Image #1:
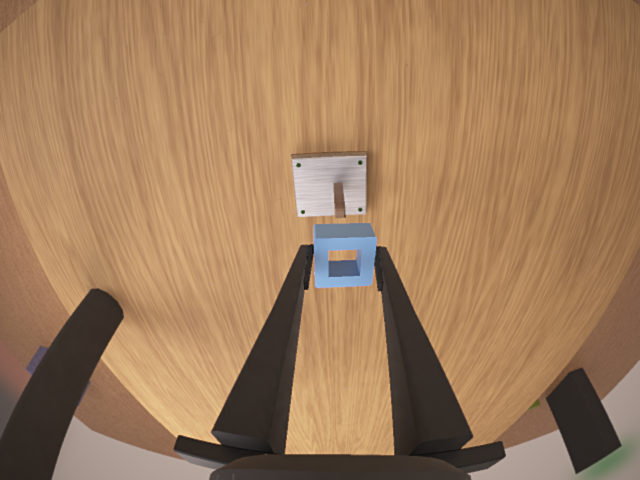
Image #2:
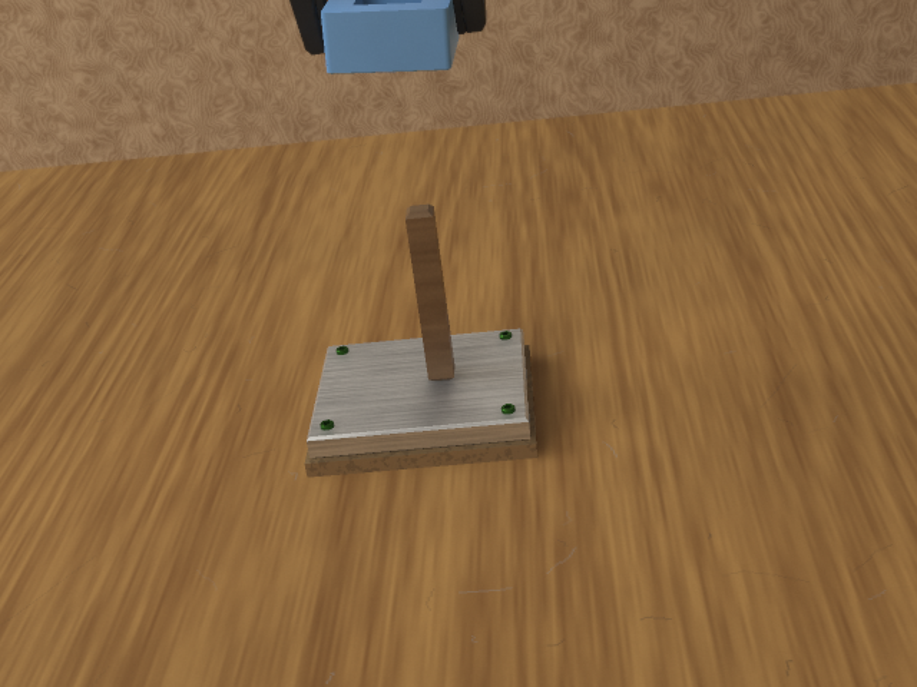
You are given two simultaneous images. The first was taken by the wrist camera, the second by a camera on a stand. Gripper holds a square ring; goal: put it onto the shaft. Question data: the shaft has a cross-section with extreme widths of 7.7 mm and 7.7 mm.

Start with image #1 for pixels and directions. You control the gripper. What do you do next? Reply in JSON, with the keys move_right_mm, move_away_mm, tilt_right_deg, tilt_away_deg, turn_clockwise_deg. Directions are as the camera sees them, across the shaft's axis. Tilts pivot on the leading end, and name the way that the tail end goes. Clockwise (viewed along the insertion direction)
{"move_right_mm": 0.7, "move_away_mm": 0.4, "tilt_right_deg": -3, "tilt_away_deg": 0, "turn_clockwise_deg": -3}
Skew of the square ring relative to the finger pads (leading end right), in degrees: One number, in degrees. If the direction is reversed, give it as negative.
-6
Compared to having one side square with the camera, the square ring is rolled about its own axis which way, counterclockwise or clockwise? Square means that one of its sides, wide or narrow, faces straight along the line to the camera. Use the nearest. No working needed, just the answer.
clockwise
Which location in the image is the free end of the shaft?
(340, 214)
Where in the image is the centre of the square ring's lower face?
(341, 247)
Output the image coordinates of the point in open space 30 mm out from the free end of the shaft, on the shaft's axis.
(342, 236)
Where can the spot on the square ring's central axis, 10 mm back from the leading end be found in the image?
(343, 257)
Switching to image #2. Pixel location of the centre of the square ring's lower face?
(395, 55)
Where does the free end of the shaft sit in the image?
(419, 208)
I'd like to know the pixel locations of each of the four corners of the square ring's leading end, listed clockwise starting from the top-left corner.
(344, 41), (459, 37), (451, 70), (326, 74)
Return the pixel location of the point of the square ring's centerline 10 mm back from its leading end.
(392, 16)
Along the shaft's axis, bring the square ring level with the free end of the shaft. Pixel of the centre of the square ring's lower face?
(416, 208)
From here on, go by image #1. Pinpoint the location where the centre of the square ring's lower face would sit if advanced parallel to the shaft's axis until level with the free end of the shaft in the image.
(339, 213)
